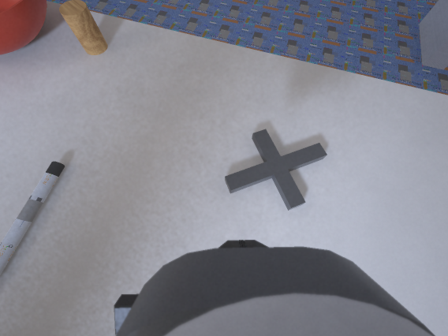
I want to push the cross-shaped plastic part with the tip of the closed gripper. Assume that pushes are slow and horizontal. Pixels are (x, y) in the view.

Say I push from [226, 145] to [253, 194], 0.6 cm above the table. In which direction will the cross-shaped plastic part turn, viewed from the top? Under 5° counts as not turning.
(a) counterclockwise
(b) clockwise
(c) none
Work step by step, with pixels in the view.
In the view, it goes mostly down.
The center of mass is at [276, 167].
The push's line passes left of the center of mass.
Pushing down, left of the center of mass, turns it counterclockwise.
Answer: a
